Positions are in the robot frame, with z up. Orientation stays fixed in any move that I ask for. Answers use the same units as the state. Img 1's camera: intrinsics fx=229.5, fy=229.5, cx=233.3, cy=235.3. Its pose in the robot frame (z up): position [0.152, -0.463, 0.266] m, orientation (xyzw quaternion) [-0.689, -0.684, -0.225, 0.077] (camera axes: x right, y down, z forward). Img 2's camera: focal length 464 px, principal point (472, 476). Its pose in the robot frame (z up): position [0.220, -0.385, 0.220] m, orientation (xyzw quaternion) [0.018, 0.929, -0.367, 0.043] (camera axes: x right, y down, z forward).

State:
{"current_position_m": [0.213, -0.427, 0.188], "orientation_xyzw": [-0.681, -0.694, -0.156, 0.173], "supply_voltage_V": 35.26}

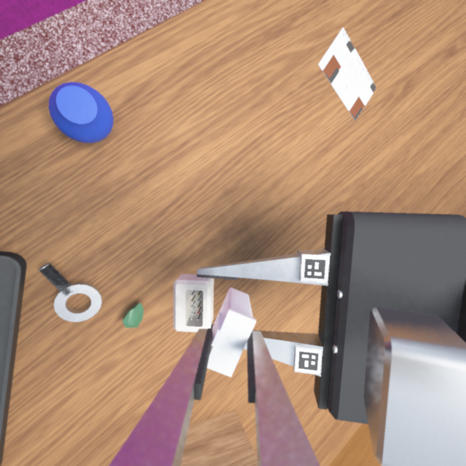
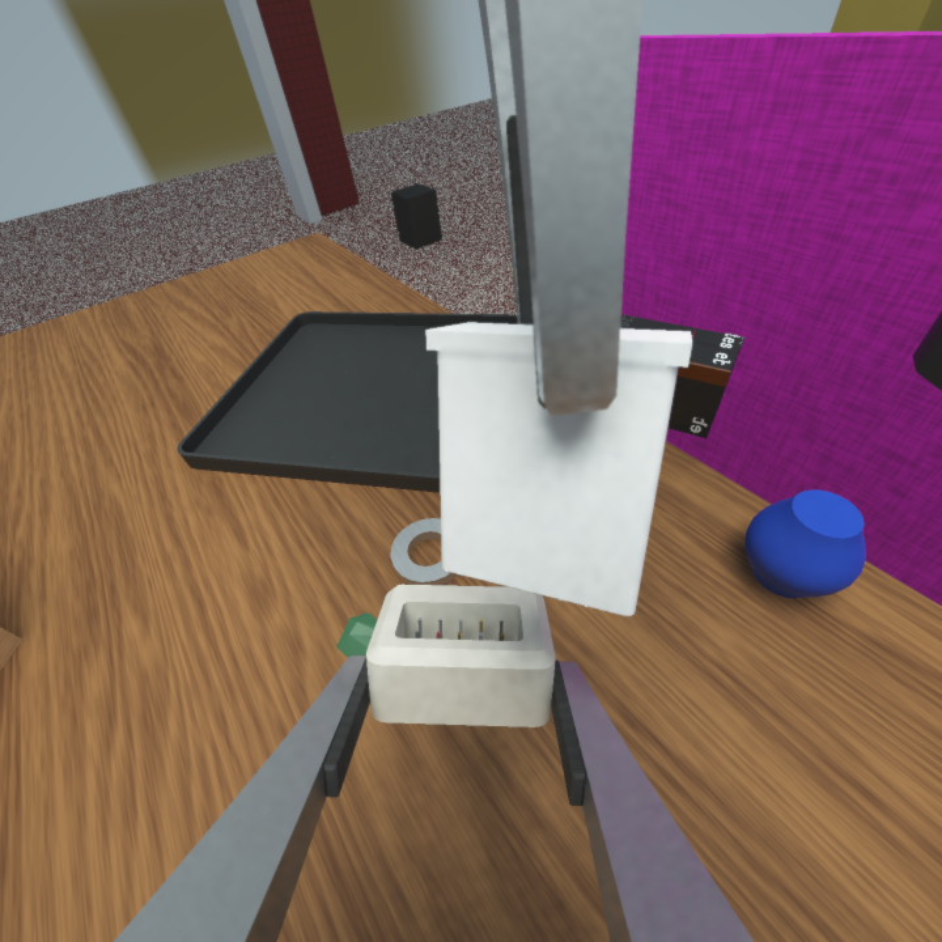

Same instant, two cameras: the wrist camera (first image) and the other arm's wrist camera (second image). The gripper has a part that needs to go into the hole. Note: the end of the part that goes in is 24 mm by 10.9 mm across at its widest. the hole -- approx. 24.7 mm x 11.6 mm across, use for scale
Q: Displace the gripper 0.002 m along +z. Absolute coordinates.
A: [0.213, -0.427, 0.190]
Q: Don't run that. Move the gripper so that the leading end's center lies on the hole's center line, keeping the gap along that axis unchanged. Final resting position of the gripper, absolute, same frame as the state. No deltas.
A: [0.225, -0.449, 0.178]
